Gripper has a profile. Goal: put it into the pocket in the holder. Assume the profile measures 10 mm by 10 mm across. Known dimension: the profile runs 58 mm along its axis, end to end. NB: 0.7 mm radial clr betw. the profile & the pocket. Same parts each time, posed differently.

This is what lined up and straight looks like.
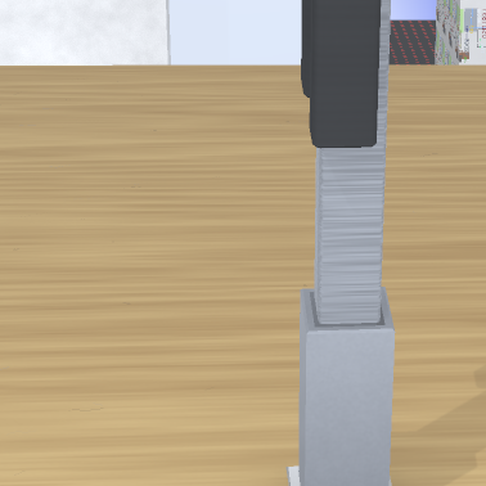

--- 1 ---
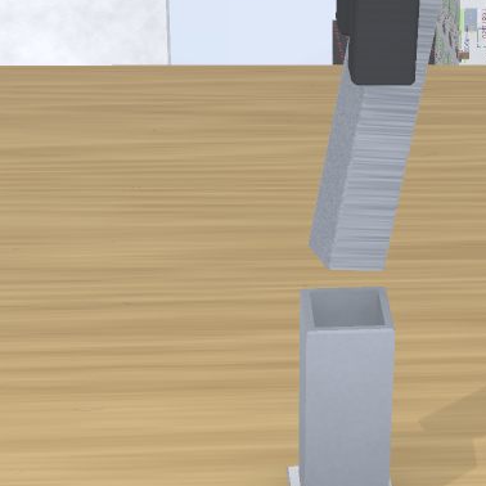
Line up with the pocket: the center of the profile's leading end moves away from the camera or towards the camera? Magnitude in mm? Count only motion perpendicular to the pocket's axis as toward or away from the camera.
Towards, 3.8 mm
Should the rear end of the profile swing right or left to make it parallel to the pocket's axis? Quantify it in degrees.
Left, 9.5°

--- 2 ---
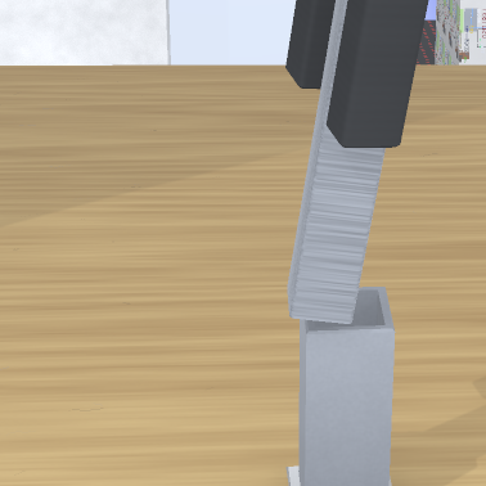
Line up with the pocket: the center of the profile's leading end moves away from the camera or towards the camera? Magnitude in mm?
Away, 5.7 mm
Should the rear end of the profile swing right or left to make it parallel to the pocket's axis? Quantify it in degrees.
Left, 8.1°

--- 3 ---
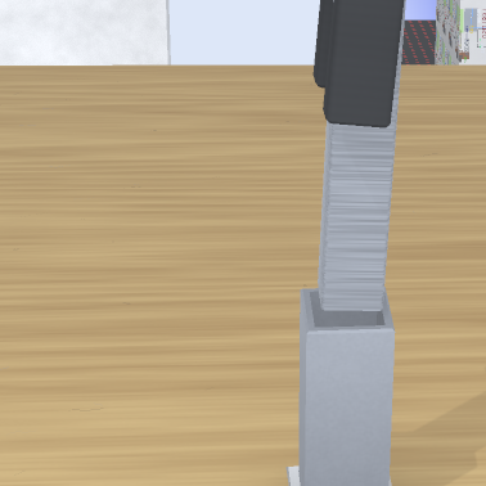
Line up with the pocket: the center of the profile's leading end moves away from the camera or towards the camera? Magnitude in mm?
Towards, 1.4 mm
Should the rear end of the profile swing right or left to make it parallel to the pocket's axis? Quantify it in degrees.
Left, 2.0°

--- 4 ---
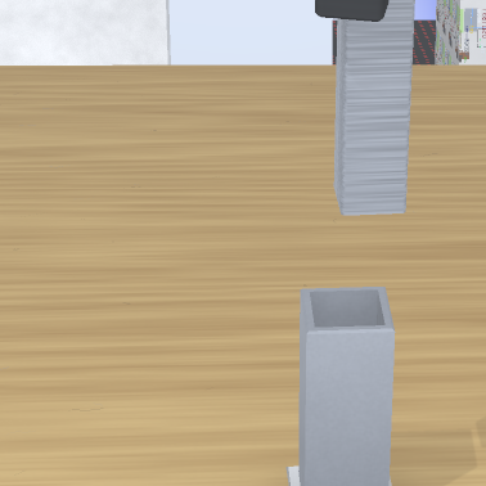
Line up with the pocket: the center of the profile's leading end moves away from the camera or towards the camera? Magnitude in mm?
Away, 6.0 mm
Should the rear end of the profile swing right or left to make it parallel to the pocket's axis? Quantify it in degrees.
Left, 0.1°

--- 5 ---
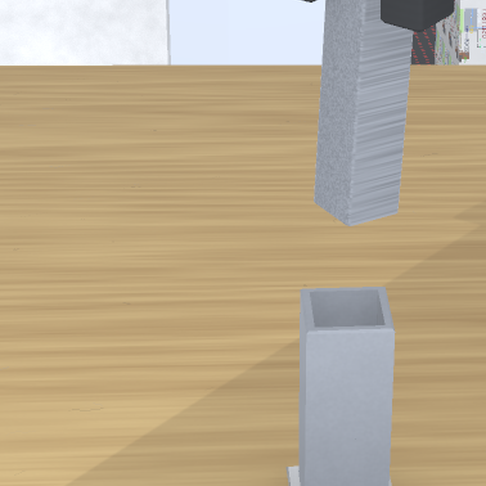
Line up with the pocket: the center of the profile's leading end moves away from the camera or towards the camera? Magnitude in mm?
Towards, 1.2 mm
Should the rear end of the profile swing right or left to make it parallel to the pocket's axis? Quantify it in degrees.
Left, 2.4°

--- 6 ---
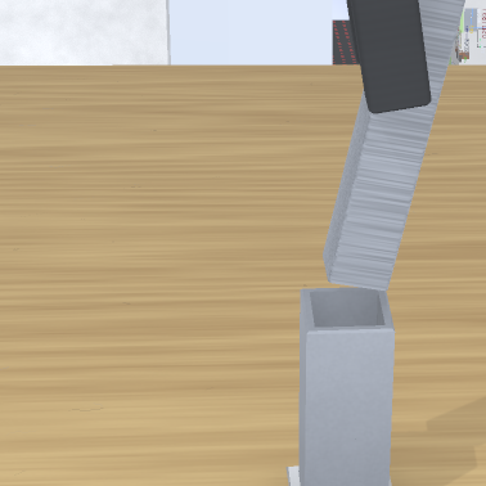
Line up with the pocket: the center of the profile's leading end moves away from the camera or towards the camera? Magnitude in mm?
Towards, 3.5 mm
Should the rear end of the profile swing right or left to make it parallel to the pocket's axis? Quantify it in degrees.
Left, 11.5°

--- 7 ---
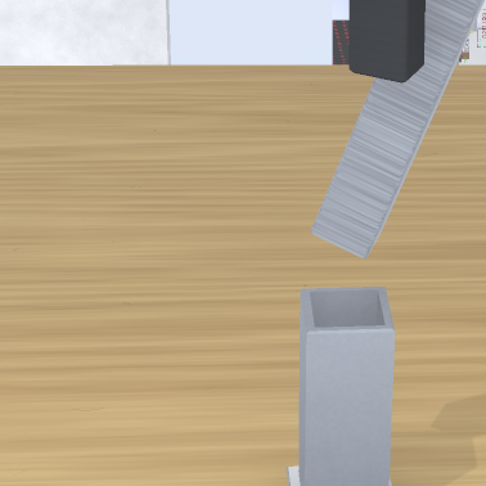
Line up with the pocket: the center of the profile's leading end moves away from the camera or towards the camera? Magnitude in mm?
Towards, 4.9 mm
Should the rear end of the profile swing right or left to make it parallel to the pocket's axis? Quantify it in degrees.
Left, 18.7°
